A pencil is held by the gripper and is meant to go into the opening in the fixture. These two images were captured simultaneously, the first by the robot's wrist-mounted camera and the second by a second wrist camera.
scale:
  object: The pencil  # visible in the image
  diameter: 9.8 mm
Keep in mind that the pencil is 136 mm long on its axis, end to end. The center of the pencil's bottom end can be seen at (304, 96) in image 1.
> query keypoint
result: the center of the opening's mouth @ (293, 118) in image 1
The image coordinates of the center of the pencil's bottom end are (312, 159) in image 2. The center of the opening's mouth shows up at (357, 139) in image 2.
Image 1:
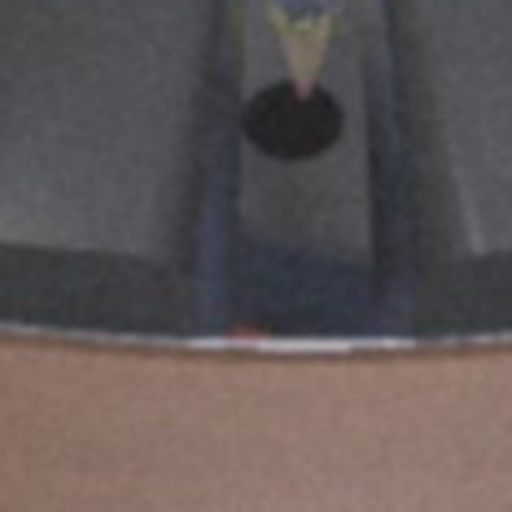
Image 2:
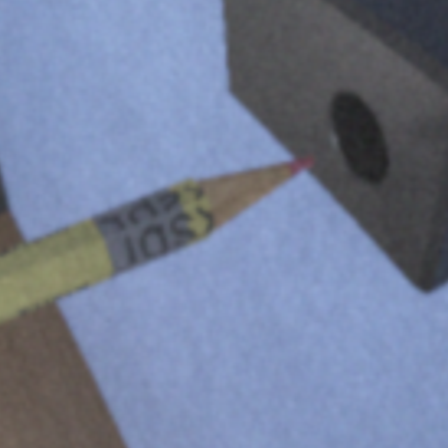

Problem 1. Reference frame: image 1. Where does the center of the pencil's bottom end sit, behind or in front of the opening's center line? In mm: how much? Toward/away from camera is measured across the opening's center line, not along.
In front, 3 mm
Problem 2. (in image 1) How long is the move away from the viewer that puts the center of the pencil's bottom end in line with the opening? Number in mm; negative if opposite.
3
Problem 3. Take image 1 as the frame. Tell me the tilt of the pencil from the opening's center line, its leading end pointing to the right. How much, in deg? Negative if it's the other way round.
0
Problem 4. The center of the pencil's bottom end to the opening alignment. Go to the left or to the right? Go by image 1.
Left
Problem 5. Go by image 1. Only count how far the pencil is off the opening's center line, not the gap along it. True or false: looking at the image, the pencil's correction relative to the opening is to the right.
False
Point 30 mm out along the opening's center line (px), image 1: (291, 3)
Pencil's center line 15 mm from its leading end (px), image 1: (304, 37)
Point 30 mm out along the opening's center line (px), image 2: (205, 205)
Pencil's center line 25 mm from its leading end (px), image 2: (175, 217)
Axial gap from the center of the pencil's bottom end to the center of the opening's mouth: 11 mm
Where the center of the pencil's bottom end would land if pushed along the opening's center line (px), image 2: (368, 135)
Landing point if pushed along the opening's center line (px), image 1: (304, 135)
